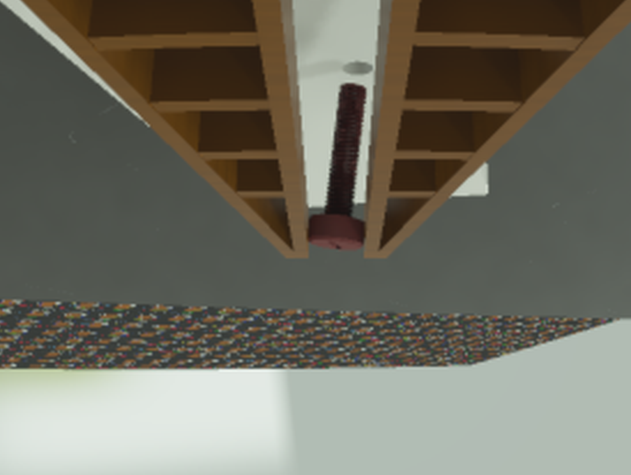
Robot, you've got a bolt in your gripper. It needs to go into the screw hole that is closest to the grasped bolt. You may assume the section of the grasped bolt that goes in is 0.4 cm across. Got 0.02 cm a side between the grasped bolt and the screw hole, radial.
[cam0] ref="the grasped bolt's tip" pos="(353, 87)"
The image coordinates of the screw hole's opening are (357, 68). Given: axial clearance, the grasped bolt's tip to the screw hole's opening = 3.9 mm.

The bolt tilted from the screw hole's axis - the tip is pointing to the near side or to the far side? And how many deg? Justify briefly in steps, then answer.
If it were straight, the bolt would be seen about 65° from end-on
It's seen about 71° from end-on
Its rear end leans 71 - 65 = 6° to the far side, so its tip points to the near side
So: near side, 6°
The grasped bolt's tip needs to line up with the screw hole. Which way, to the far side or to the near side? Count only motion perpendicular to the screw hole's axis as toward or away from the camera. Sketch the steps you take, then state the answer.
Tip at (353, 87), screw hole at (357, 68)
Gap along the axis ≈ 3.9 mm
Pushed straight in, it lands at (353, 62)
Its miss has a component of 6.2 px to the near side
Scale that way ≈ 3.15 px/mm
Offset = 6.2 / 3.15 = 2.0 mm
So: far side
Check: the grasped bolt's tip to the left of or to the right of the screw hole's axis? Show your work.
Tip at (353, 87), screw hole at (357, 68)
Gap along the axis ≈ 3.9 mm
Pushed straight in, it lands at (353, 62)
Its miss has a component of 4.4 px left
Scale that way ≈ 7.13 px/mm
Offset = 4.4 / 7.13 = 0.6 mm
So: left
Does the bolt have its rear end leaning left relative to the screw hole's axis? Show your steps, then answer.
Tip at (353, 87)
20 mm back along its center line: (336, 229)
If it were straight, that would be at (354, 227)
The difference has a component of 18.0 px left
At about 7.59 px/mm, that's 18.0 / 7.59 = 2.4 mm
Its rear end leans asin(2.4 / 20) = 7° that way, so its tip points right
So: yes
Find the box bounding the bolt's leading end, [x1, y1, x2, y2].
[339, 82, 367, 92]
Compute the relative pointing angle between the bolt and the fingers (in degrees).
99°
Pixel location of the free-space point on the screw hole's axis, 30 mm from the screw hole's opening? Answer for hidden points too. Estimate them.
(359, 275)
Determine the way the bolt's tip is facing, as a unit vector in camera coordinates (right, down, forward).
[0.12, -0.99, 0.13]
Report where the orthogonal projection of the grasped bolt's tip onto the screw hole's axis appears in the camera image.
(358, 93)
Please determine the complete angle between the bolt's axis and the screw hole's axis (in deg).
9°
